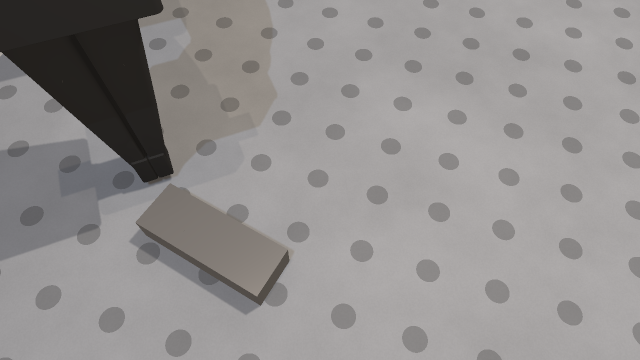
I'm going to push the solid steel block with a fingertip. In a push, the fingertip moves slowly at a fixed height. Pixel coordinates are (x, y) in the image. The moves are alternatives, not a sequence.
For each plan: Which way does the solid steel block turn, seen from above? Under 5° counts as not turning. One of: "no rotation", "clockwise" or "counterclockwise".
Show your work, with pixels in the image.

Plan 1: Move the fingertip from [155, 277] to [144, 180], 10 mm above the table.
Center of mass: [213, 242]
Looking along the push, its line passes 29 mm left of the center of mass.
Pushing on the left turns it clockwise.
Answer: clockwise

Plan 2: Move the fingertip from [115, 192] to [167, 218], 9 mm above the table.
Center of mass: [213, 242]
The line of the push goes through the center of mass.
That leaves almost no lever to turn it.
Answer: no rotation

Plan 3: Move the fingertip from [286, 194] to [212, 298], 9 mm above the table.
Center of mass: [213, 242]
Looking along the push, its line passes 16 mm left of the center of mass.
Pushing on the left turns it clockwise.
Answer: clockwise

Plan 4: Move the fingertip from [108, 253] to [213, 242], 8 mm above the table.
Center of mass: [213, 242]
The line of the push goes through the center of mass.
The fingertip meets that side 53° from head-on, so it slides along it, and the force ends up left of the center of mass.
That turns it clockwise.
Answer: clockwise

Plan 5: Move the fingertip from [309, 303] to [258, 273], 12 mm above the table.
Center of mass: [213, 242]
Looking along the push, its line passes 3 mm left of the center of mass.
That leaves almost no lever to turn it.
Answer: no rotation

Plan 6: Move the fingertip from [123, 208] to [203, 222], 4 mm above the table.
Center of mass: [213, 242]
Looking along the push, its line passes 11 mm left of the center of mass.
Pushing on the left turns it clockwise.
Answer: clockwise
